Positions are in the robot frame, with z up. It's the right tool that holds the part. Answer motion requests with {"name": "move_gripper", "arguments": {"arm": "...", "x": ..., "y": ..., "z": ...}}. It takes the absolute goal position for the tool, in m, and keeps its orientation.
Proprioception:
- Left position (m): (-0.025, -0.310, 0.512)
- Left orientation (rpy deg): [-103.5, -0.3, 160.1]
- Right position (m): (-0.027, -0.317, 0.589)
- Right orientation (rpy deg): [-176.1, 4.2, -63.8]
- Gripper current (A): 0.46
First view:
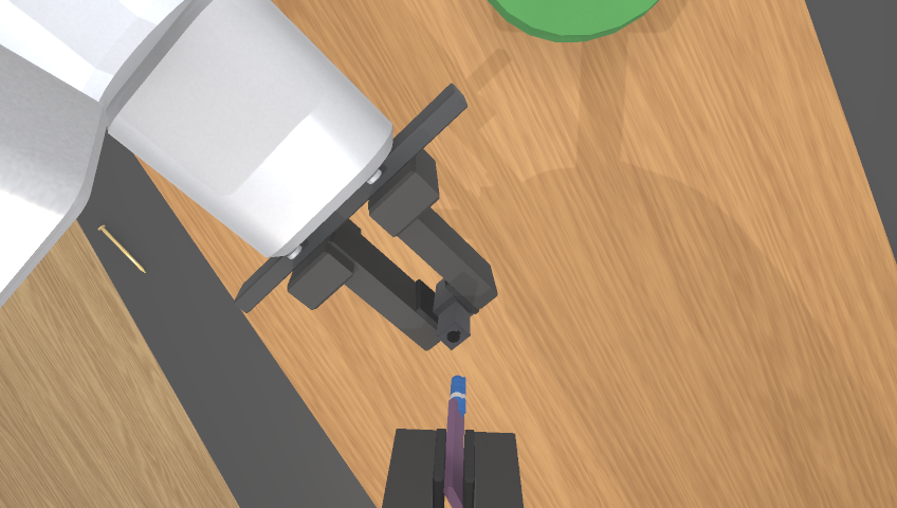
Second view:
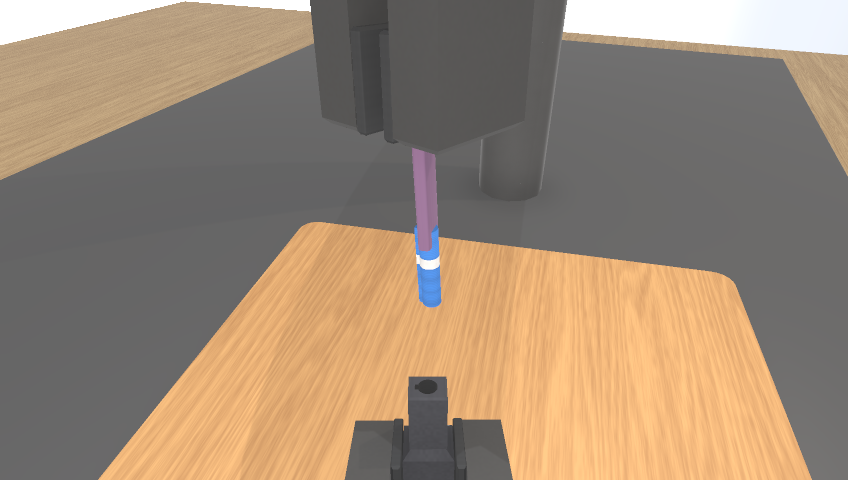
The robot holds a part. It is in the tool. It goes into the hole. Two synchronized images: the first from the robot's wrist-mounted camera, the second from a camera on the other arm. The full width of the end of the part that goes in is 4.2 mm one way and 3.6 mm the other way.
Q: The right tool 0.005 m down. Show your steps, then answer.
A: Now at (-0.027, -0.317, 0.589)
Move by (0.000, 0.000, -0.005)
x: -0.027 + 0.000 = -0.027
y: -0.317 + 0.000 = -0.317
z: 0.589 - 0.005 = 0.584
So: {"name": "move_gripper", "arguments": {"arm": "right", "x": -0.027, "y": -0.317, "z": 0.584}}
